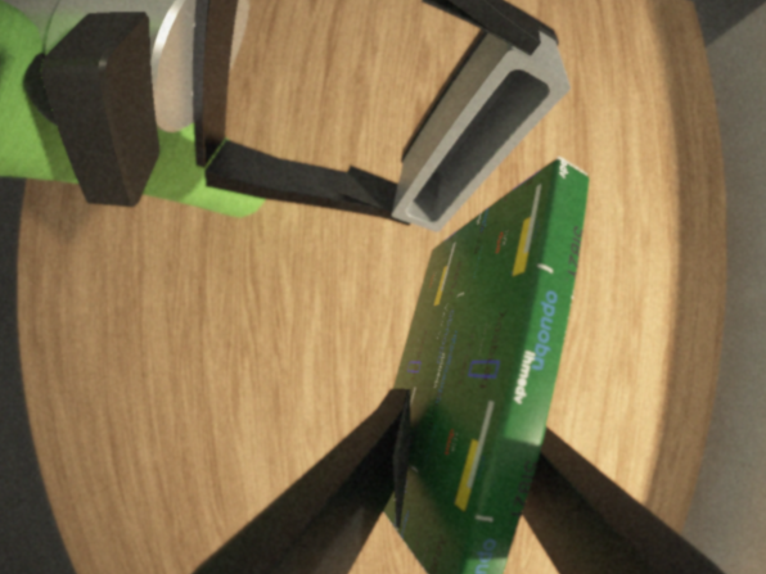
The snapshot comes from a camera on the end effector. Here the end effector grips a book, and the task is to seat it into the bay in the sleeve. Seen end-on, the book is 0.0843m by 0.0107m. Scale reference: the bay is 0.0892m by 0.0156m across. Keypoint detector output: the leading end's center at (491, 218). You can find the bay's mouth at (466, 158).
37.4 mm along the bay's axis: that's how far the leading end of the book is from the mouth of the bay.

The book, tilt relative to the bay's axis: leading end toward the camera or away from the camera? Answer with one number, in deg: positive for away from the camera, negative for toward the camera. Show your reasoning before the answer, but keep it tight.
If it were straight, the book would be seen about 50° from end-on
It's seen about 62° from end-on
Its rear end leans 62 - 50 = 12° away from the camera, so its leading end points toward the camera
Answer: -12

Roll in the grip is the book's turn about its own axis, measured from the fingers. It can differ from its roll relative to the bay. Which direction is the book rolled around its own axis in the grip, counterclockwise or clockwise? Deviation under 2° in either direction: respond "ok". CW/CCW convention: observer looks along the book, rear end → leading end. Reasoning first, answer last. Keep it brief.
Across its leading end, its midline runs from (479, 213) to (503, 224)
Square in the fingers, that would run from (478, 215) to (505, 222)
So it's rolled about 21° clockwise
Answer: clockwise

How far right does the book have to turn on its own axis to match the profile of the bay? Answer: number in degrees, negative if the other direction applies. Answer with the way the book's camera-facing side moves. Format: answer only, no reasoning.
+3

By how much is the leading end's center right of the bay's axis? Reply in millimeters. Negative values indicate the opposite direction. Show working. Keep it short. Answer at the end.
Leading end at (491, 218), bay at (466, 158)
Gap along the axis ≈ 37.4 mm
Pushed straight in, it lands at (491, 145)
Its miss has a component of 24.8 px right
Scale that way ≈ 2.61 px/mm
Offset = 24.8 / 2.61 = 9.5 mm
Answer: +9.5

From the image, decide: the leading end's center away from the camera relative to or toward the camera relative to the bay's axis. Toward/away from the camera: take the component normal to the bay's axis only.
toward

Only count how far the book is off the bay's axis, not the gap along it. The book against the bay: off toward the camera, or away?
toward the camera

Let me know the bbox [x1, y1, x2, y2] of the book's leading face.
[434, 155, 588, 255]

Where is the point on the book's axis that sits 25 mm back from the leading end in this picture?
(473, 291)

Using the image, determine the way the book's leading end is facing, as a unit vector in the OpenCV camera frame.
[0.25, -0.95, 0.18]
